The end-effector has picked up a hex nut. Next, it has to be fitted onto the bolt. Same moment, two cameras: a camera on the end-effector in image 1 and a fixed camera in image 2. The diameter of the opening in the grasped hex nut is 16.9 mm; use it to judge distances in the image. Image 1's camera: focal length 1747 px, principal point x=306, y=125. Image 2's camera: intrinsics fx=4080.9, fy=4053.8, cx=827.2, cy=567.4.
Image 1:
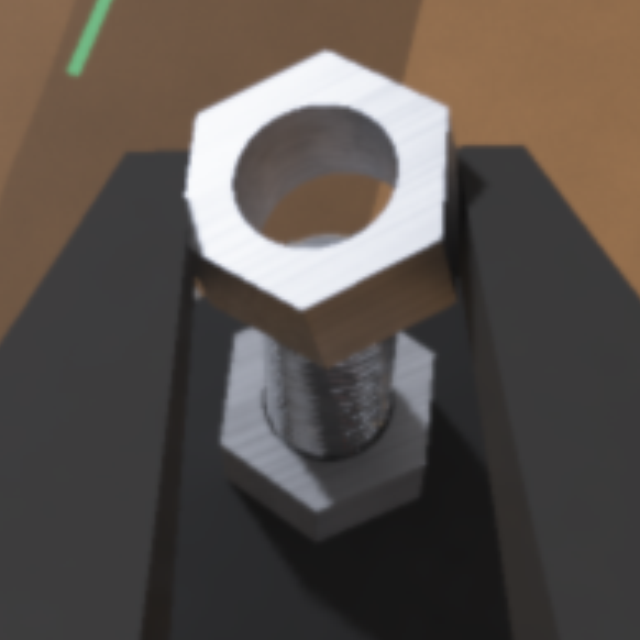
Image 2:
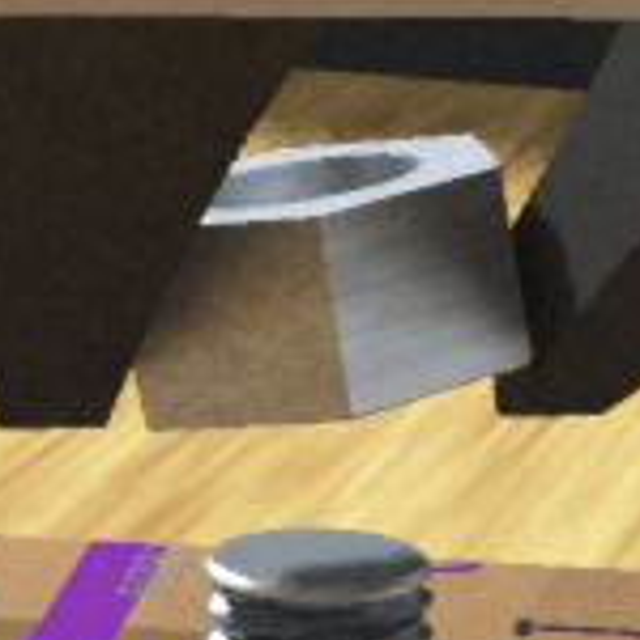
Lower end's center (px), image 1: x=337, y=241
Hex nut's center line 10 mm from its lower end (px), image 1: x=321, y=193
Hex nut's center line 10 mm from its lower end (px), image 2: x=306, y=233
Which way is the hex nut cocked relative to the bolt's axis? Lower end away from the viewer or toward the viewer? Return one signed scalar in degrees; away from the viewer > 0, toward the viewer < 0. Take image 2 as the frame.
-2
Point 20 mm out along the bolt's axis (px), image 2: x=325, y=272
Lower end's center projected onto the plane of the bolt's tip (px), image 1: x=336, y=290
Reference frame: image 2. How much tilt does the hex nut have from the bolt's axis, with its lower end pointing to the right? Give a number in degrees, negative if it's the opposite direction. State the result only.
11
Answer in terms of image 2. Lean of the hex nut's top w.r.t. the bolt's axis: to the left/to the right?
Left
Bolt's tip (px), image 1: x=330, y=294
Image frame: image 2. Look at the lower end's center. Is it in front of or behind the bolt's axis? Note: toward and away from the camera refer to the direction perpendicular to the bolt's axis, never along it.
Behind
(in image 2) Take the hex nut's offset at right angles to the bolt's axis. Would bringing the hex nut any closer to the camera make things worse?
No
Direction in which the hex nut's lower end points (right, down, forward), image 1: [0.18, 0.54, 0.82]
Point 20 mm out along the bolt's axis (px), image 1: x=332, y=214
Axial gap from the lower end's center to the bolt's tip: 13 mm
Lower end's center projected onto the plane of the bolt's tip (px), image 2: x=327, y=554
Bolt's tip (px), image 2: x=318, y=557
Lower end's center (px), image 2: x=331, y=377
